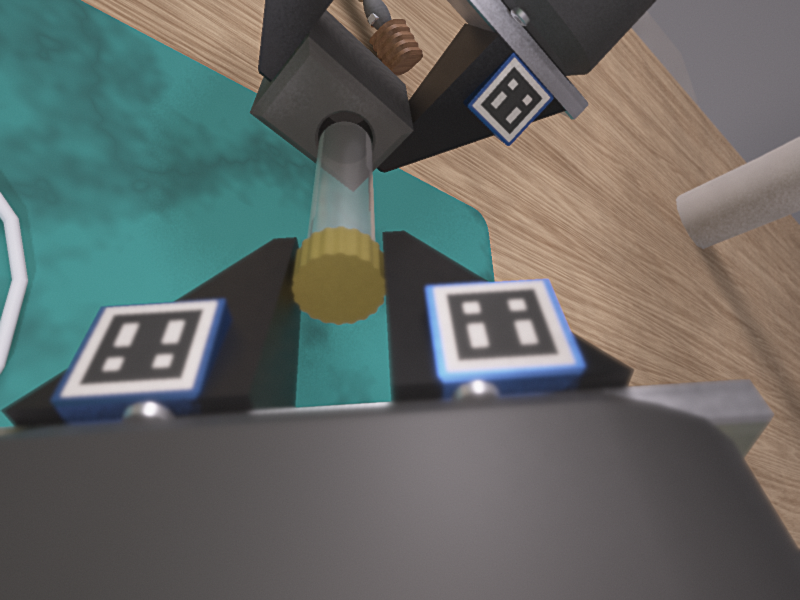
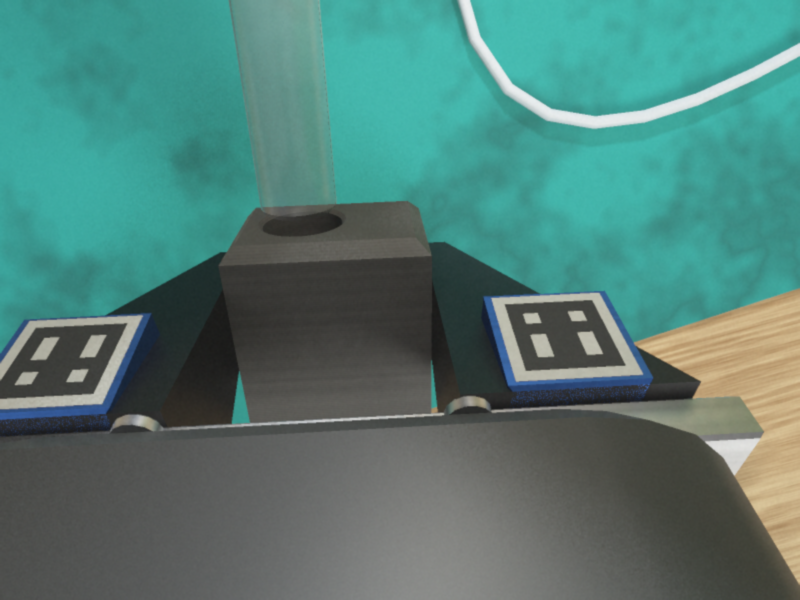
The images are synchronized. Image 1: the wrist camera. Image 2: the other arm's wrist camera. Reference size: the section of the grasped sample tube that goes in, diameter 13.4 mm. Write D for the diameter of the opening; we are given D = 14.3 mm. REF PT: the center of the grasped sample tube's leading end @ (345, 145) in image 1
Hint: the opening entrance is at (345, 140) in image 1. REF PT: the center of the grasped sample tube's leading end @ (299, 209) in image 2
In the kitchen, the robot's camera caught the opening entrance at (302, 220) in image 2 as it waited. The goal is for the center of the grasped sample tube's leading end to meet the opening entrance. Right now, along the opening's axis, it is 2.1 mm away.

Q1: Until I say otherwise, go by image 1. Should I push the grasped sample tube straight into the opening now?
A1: Yes. It's lined up and straight, so guide it straight in.
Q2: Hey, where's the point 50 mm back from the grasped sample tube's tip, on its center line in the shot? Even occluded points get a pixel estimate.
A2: (340, 265)
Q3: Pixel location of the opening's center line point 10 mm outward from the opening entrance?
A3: (344, 158)
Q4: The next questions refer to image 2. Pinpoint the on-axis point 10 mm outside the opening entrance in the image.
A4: (296, 165)
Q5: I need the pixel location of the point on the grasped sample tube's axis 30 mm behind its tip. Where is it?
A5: (277, 20)
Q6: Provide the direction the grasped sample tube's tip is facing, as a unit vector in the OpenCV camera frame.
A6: [0.03, 0.89, 0.46]
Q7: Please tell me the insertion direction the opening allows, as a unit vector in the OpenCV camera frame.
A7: [0.03, 0.89, 0.46]
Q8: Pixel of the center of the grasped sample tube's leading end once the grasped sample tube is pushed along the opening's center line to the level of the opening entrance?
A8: (300, 220)
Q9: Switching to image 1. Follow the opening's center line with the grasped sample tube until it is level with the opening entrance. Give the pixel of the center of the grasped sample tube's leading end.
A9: (345, 141)
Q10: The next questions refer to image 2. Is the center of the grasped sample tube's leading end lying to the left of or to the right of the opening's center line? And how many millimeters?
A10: Left, 0.3 mm
